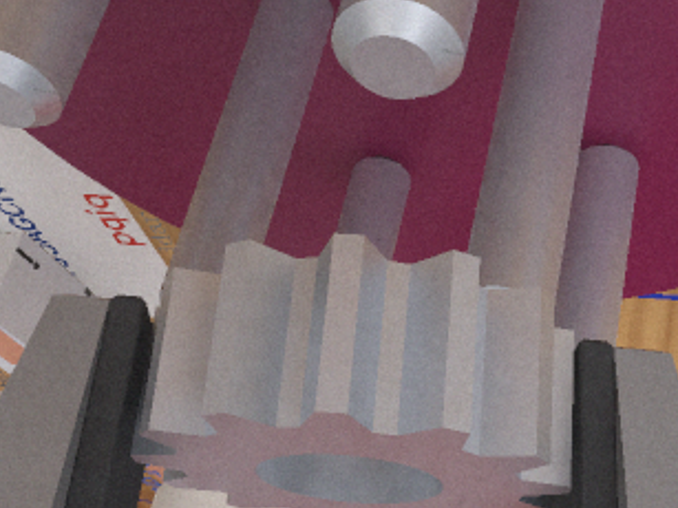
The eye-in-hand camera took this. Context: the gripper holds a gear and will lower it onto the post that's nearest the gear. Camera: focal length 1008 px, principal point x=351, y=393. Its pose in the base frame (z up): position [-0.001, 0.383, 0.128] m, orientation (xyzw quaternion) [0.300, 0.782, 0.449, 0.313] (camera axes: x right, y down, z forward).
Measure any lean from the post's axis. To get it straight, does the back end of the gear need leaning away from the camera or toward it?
Toward the camera
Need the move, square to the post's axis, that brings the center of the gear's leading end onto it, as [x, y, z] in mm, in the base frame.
[1.2, -2.6, 0.0]
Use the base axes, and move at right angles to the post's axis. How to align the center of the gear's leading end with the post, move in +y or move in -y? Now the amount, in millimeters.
-y, 3 mm
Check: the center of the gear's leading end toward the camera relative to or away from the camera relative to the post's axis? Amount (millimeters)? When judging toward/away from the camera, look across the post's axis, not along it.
0 mm
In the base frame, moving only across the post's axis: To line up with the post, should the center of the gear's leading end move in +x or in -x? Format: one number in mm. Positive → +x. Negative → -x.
1
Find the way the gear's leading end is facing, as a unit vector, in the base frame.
[0.01, -0.16, -0.99]
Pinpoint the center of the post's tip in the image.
x=392, y=68
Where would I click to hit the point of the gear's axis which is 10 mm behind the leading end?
x=350, y=467
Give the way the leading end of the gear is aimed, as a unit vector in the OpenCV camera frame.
[0.09, -0.94, 0.33]
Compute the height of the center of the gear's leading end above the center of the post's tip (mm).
24 mm
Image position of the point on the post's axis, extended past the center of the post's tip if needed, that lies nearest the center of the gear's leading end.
x=325, y=320
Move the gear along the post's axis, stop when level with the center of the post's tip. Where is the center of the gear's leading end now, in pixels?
x=425, y=80
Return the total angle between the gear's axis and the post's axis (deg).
9.0 deg
